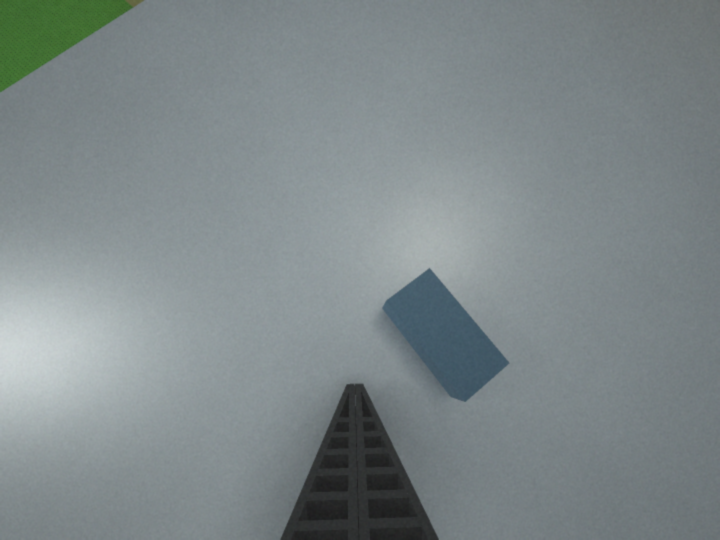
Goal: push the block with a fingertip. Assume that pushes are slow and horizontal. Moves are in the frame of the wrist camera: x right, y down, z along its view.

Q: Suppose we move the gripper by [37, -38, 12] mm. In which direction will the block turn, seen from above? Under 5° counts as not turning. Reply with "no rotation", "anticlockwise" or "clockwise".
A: clockwise

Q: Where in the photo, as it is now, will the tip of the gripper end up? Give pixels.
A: [430, 315]

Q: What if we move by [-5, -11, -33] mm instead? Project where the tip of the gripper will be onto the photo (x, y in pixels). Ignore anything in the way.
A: [341, 405]

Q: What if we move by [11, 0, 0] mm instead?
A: [378, 400]

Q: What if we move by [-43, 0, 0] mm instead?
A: [262, 400]
